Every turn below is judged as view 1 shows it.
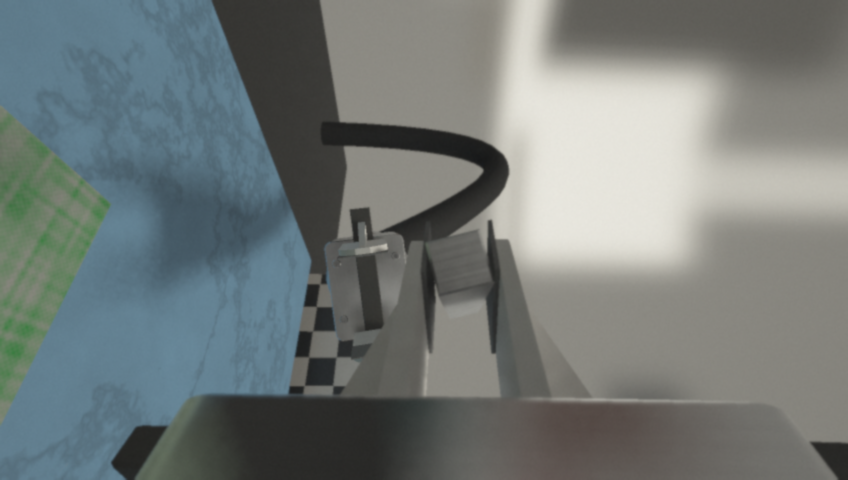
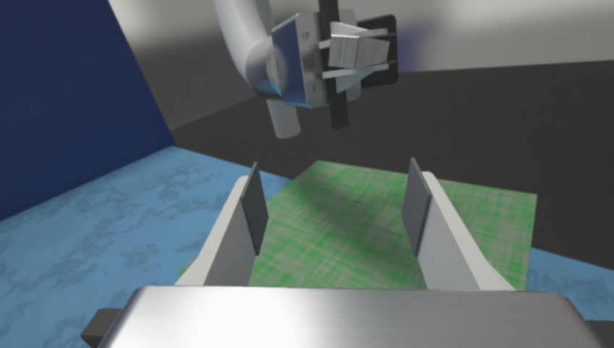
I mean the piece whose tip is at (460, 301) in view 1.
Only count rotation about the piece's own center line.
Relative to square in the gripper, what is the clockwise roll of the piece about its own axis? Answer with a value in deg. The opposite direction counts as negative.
-13
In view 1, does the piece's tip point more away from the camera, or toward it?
away
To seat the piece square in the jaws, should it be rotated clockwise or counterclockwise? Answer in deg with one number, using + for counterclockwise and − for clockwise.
-13
